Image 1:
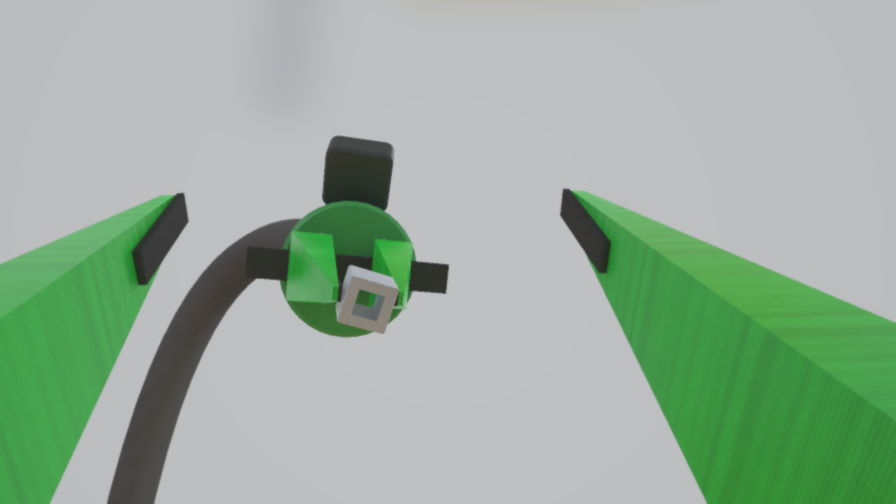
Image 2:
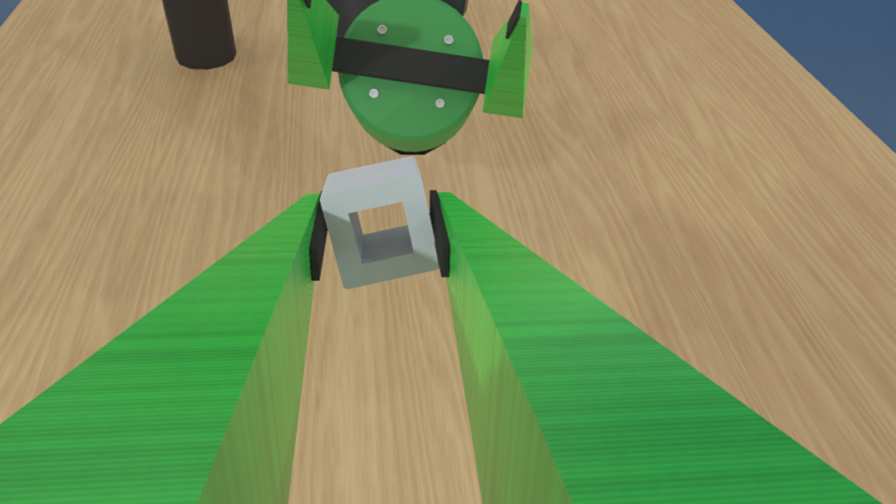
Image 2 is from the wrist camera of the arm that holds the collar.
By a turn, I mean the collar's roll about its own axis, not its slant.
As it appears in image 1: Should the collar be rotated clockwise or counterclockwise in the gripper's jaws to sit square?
counterclockwise
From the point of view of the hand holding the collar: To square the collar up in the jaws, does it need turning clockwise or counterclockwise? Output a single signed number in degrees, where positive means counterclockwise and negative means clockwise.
-11.7
